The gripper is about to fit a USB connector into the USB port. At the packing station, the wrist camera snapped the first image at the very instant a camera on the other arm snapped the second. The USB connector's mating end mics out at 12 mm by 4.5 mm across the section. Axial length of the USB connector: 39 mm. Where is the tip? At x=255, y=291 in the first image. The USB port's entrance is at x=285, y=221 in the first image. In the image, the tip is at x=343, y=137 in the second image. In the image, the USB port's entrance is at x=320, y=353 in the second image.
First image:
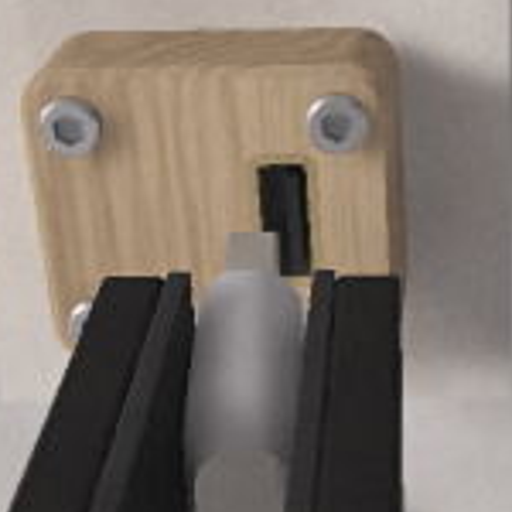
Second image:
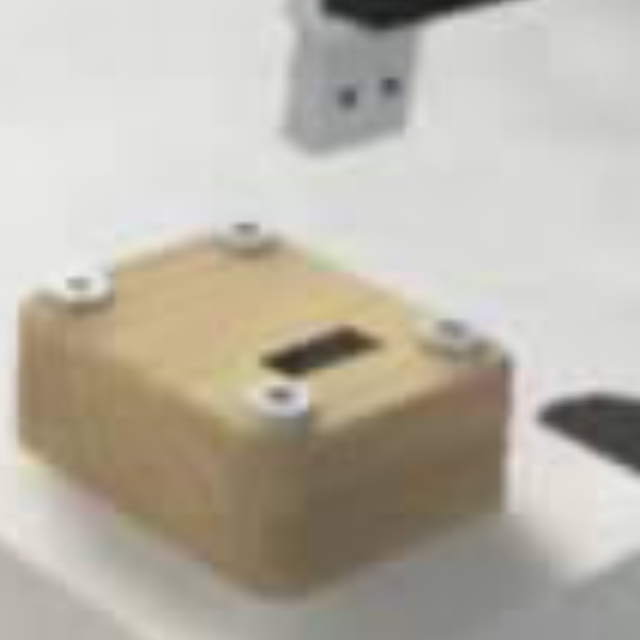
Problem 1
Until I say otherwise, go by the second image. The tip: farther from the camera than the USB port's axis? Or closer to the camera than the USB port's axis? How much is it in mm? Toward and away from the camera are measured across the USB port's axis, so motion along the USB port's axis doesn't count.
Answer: 1 mm farther
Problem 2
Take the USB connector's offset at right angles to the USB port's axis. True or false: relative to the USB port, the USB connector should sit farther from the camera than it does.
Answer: False
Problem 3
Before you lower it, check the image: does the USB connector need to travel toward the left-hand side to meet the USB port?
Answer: Yes
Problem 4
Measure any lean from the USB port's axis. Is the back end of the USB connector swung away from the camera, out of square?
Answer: No
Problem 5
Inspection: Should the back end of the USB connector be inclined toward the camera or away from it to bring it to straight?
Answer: The back end should be inclined 4.7° away from the camera.
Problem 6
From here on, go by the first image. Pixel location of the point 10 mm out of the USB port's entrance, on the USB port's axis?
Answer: x=273, y=259
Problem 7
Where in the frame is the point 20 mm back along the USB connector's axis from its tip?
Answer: x=251, y=393
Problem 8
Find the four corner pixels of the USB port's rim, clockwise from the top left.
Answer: x=256, y=164, x=305, y=164, x=313, y=276, x=265, y=277
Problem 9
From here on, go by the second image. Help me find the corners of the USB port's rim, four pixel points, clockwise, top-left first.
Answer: x=251, y=360, x=347, y=325, x=388, y=345, x=291, y=382
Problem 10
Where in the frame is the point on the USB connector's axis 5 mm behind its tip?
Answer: x=351, y=88
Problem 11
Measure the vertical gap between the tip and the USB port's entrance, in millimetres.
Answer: 21
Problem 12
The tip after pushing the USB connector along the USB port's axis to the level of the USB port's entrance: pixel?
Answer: x=331, y=348
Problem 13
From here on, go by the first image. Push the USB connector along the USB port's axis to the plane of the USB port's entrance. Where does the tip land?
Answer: x=283, y=207
